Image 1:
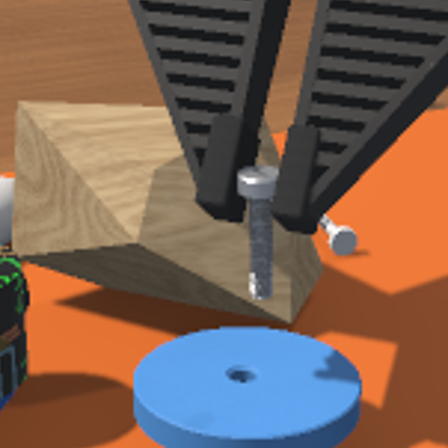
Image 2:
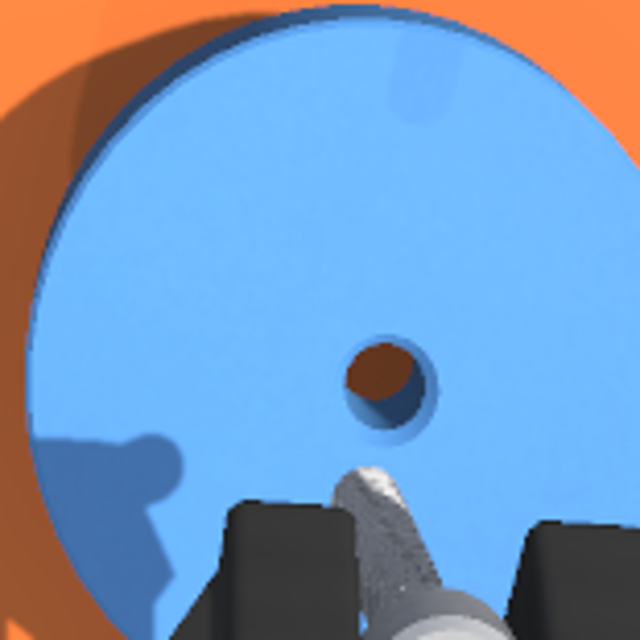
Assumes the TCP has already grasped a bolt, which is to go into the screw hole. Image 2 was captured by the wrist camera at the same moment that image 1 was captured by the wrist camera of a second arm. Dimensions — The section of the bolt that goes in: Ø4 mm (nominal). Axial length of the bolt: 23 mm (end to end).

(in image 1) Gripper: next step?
Tilt the bolt's tail end 2.4 degrees to the right, pivoting on its tip. Move the bolt 3.0 mm to the left and 0.7 mm further from the camera. Then slide it straight in.
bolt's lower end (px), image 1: (262, 295)
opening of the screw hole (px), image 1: (243, 373)
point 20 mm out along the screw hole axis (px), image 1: (245, 272)
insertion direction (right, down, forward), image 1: [-0.05, 0.88, 0.47]
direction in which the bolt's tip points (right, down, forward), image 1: [-0.01, 0.87, 0.49]
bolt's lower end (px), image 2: (366, 505)
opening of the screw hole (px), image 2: (386, 390)
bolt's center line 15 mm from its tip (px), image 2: (417, 636)
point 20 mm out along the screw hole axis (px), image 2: (436, 535)
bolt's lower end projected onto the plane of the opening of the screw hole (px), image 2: (335, 393)
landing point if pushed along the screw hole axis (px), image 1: (259, 375)

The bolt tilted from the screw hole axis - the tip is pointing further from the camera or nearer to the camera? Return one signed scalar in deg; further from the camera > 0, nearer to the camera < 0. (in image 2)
0.9

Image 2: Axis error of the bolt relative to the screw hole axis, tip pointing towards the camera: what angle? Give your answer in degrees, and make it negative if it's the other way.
-0.9
